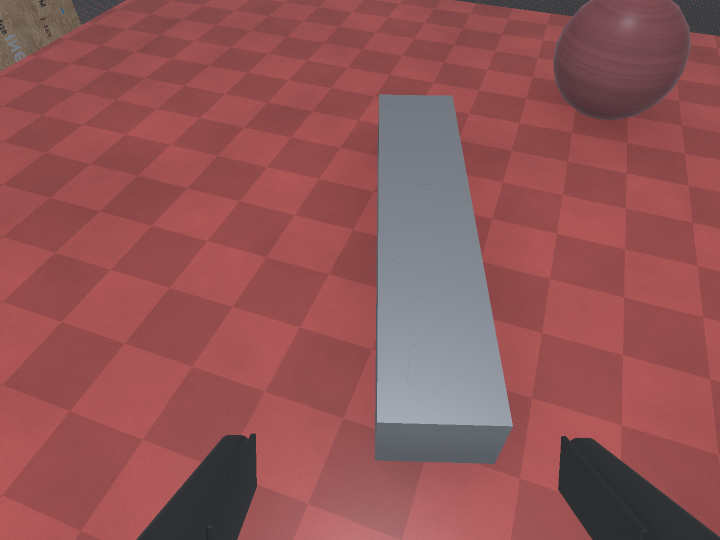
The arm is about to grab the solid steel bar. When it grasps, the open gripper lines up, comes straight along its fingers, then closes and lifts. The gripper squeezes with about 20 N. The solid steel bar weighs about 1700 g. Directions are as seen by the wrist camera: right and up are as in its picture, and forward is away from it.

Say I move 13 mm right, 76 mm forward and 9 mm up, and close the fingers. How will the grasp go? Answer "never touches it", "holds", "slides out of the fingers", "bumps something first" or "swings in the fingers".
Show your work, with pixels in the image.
Open fingertips: (334, 356) and (513, 357)
Their height above the table: 15 mm
Way in: clear.
The fingers overlap it by 27 mm from their tips.
Width at the pads: 41 mm
Once gripped, the pads press on it head-on.
Weight: about 1700 g
Center of mass: (422, 234)
That's more twist than the pads can resist.
Answer: swings in the fingers

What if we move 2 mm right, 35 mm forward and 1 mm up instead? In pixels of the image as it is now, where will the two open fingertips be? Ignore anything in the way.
(288, 411) and (517, 413)

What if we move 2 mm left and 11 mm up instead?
(245, 407) and (548, 409)

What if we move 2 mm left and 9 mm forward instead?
(255, 444) and (534, 447)
